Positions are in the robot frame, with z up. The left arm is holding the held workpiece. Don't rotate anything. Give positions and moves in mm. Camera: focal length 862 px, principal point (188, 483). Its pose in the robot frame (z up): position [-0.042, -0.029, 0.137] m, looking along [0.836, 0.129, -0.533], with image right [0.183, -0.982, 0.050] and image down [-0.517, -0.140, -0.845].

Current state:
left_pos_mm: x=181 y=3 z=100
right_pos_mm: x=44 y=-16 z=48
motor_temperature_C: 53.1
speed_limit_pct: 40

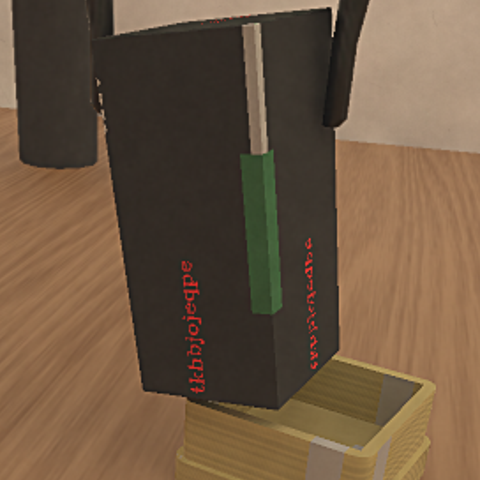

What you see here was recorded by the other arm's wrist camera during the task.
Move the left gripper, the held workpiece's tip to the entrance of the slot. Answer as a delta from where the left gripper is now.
x=6 y=-20 z=-6
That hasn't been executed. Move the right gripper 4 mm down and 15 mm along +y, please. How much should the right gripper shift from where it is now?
x=0 y=15 z=-4
